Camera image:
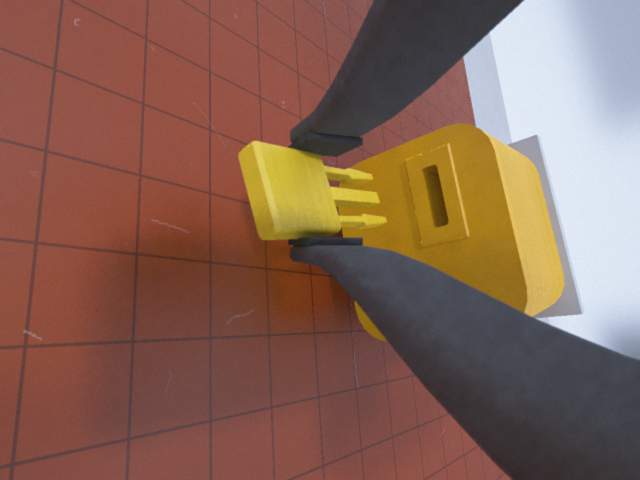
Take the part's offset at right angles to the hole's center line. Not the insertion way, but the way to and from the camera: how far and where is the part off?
16 mm too far from the camera
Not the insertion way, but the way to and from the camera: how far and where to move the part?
16 mm closer to the camera
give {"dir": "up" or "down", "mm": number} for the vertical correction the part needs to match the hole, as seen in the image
{"dir": "up", "mm": 4}
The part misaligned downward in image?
Yes
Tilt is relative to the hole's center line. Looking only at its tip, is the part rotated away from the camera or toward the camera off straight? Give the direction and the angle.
Away from the camera, 2°
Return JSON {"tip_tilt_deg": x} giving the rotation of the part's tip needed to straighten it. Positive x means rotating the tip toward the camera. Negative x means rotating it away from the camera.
{"tip_tilt_deg": 2}
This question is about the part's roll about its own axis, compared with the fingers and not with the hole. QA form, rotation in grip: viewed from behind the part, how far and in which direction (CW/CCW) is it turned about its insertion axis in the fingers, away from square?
19° CCW
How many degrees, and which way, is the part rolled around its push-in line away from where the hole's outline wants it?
7° counterclockwise.
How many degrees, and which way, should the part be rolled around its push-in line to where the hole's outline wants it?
7° clockwise.
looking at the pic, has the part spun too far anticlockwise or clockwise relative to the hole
anticlockwise
